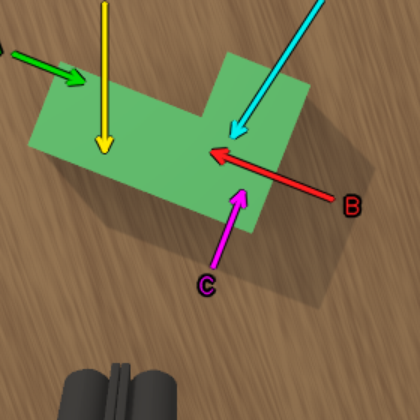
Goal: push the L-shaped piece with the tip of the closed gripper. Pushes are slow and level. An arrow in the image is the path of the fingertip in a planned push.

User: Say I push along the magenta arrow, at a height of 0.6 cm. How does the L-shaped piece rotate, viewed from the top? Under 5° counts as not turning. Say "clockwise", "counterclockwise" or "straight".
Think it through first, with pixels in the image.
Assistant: The push goes from (213, 266) to (242, 192).
In the image, it goes mostly up.
The center of mass is at (179, 138).
The push's line passes right of the center of mass.
Pushing up, right of the center of mass, turns it counterclockwise.
Answer: counterclockwise
